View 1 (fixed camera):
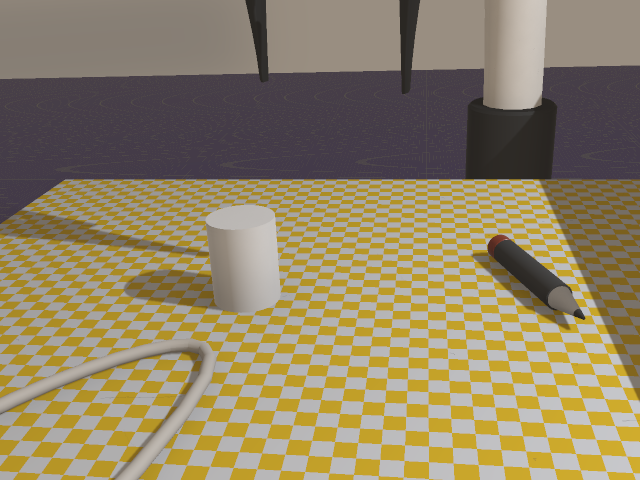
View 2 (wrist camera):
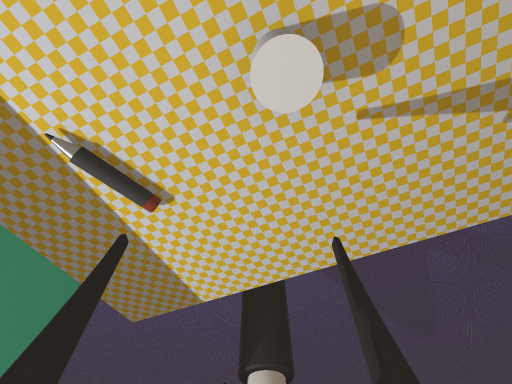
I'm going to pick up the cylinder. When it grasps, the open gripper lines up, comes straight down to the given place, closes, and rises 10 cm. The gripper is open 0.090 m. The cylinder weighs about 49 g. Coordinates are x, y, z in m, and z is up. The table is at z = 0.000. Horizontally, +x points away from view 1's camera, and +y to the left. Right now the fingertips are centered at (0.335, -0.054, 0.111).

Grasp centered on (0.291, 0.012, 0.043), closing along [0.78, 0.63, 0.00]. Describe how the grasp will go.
It slips out as the fingers close.
